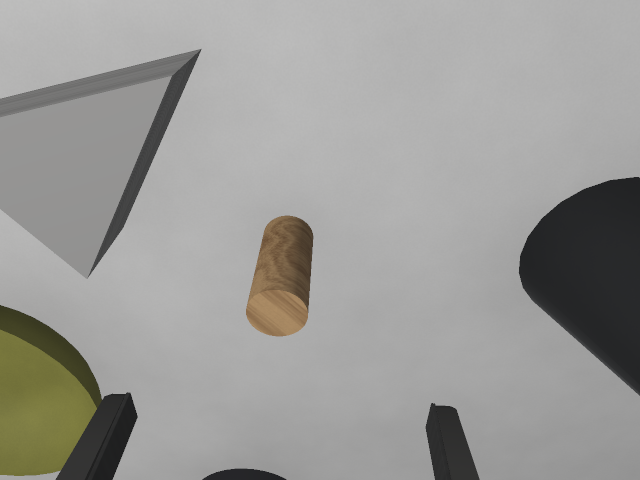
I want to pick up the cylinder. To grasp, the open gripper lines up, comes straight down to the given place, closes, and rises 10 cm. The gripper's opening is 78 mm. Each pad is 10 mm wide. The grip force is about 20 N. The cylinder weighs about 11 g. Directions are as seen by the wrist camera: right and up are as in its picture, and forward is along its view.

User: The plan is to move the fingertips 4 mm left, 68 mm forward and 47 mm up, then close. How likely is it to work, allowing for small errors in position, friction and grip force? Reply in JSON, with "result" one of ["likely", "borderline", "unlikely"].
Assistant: {"result": "borderline"}
